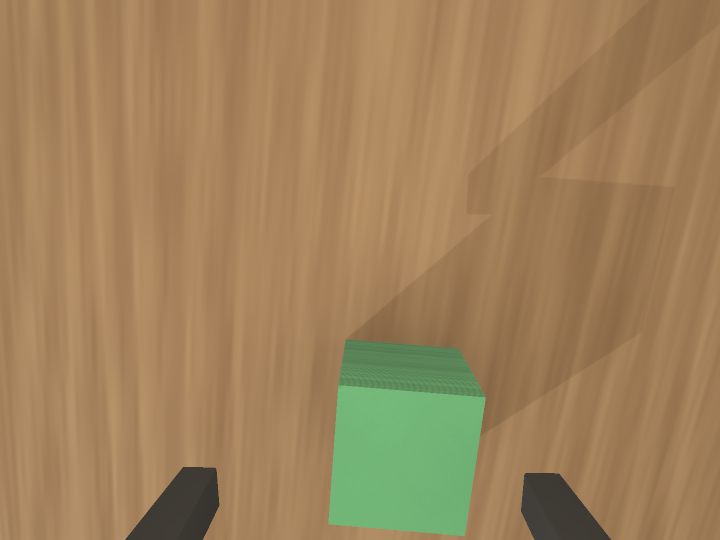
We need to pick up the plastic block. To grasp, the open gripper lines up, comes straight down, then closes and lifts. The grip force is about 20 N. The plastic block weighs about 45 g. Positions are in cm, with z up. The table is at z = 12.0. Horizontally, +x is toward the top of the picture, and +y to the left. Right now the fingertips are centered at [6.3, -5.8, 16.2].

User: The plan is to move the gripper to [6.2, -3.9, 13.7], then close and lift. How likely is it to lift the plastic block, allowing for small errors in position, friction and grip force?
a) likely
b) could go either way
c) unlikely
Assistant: c

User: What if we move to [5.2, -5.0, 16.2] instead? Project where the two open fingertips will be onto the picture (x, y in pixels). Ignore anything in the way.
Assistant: [188, 523] and [485, 530]

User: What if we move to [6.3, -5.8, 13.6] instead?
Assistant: [249, 425] and [490, 428]

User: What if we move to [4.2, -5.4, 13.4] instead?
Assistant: [243, 479] and [471, 483]

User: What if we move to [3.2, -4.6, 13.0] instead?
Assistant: [225, 497] and [443, 501]

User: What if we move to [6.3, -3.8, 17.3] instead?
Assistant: [107, 522] and [445, 529]
